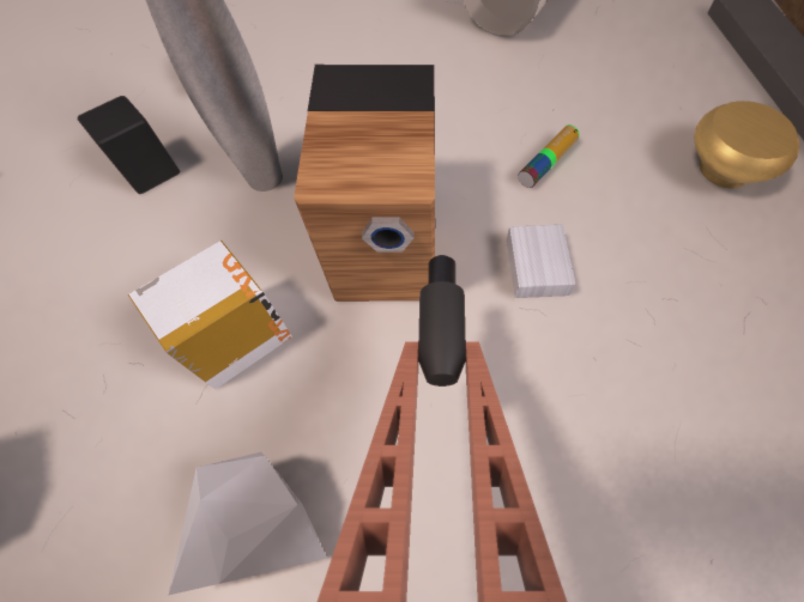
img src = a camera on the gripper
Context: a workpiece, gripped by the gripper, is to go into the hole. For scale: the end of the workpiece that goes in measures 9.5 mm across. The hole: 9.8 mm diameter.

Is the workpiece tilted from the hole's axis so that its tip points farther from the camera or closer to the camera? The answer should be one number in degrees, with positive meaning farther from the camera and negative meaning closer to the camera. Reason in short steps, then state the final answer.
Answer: If it were straight, the workpiece would be seen about 55° from end-on
It's seen about 52° from end-on
Its rear end leans 55 - 52 = 3° closer to the camera, so its tip points farther from the camera
Final answer: 3
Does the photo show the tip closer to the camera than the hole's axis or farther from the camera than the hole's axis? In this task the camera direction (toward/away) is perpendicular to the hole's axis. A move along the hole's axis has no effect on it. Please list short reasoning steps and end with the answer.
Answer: Tip at (442, 260), hole at (387, 238)
Gap along the axis ≈ 10.9 mm
Pushed straight in, it lands at (441, 235)
Its miss has a component of 4.3 px closer to the camera
Scale that way ≈ 1.77 px/mm
Offset = 4.3 / 1.77 = 2.4 mm
Final answer: closer
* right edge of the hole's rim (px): (401, 238)
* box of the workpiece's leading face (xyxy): [432, 254, 451, 266]
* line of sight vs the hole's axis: 52 degrees
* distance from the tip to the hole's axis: 19.5 mm
